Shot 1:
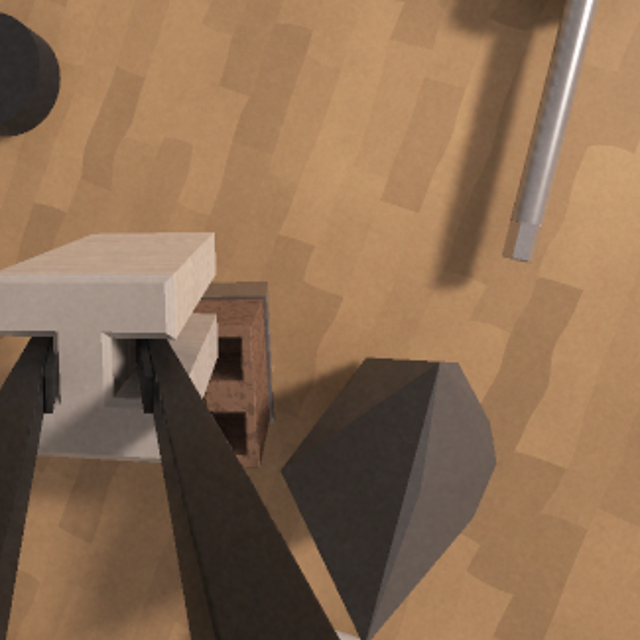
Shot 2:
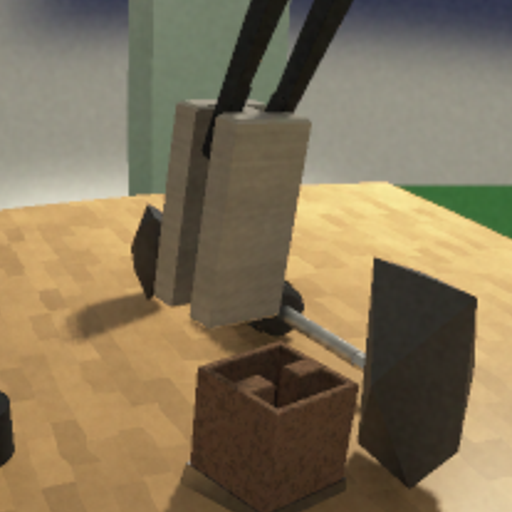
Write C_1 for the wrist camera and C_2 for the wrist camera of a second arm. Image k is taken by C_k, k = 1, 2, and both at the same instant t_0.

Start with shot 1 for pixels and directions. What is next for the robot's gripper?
Tilt the held object's tail end 3° to the left, pivoting on its tip. Twist it 2° anticlockwise, as seen from its tail end. Shift the held object 4.9 mm to the right and 29.2 mm toward the bottom of the picture. Then push it straight in.
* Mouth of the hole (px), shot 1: [183, 396]
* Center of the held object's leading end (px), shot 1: [155, 292]
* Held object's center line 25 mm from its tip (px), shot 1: [134, 314]
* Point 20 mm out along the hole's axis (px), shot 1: [167, 423]
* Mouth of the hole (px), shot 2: [279, 374]
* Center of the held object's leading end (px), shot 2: [215, 308]
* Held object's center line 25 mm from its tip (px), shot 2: [225, 236]
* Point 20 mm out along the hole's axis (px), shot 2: [286, 317]
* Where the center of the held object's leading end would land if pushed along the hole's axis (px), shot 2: [212, 341]
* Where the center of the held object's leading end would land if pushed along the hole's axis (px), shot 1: [165, 284]
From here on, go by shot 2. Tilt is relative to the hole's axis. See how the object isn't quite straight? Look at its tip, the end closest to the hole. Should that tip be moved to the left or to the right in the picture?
Right
